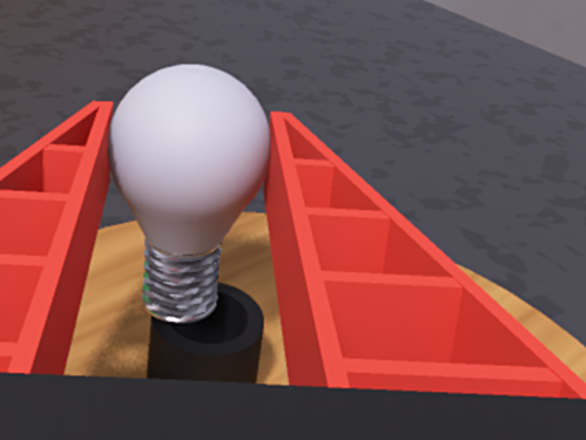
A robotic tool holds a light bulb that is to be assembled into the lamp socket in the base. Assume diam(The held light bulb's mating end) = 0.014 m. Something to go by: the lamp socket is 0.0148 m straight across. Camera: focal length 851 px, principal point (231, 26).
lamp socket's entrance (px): (208, 315)
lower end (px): (179, 302)
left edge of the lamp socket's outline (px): (167, 311)
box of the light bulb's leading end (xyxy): [142, 281, 215, 324]
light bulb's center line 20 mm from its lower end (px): (185, 203)
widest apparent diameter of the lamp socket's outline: 81 px
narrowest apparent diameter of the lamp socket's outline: 53 px
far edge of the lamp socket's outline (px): (210, 290)
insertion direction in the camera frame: [-0.10, 0.94, 0.33]
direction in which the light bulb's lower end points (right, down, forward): [-0.08, 0.96, 0.27]
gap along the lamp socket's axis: 0.6 mm
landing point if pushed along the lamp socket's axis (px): (178, 305)

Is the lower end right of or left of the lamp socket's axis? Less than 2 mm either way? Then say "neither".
left

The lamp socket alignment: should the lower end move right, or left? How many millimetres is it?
5.5 mm right

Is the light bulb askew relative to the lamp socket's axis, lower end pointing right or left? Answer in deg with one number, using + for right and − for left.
1

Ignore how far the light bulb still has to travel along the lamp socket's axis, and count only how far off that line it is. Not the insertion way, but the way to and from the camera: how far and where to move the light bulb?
2.2 mm closer to the camera

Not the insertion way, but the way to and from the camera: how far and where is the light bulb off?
2.2 mm too far from the camera

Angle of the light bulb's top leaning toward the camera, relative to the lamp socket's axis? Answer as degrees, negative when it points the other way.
-4
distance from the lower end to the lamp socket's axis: 5.9 mm
